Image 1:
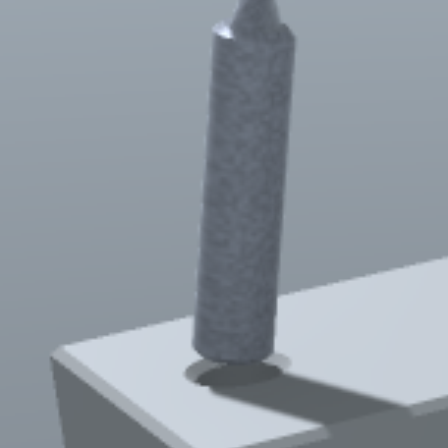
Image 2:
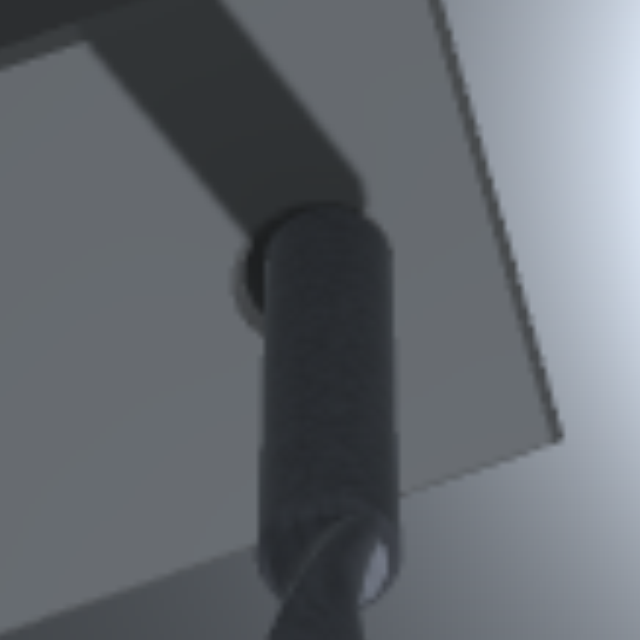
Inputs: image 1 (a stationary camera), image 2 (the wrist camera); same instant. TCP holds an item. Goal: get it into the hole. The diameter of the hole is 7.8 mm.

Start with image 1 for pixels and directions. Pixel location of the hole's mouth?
(238, 368)

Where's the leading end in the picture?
(232, 355)

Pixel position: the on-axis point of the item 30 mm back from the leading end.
(255, 30)

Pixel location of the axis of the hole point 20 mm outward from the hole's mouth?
(208, 158)

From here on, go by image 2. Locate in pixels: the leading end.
(329, 257)

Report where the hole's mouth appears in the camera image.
(313, 275)

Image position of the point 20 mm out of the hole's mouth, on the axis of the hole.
(385, 458)

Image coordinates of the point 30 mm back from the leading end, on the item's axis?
(329, 558)

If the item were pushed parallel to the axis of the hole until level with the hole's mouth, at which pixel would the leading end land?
(321, 239)

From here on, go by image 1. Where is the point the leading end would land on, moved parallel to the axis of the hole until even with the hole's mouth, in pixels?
(235, 377)

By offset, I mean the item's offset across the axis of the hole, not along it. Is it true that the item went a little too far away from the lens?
No

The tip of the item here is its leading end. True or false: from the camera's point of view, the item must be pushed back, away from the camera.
True

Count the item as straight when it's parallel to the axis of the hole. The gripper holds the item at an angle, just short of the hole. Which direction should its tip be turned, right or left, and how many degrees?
Right, 11 degrees

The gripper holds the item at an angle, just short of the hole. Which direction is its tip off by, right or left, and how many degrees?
Left, 11 degrees
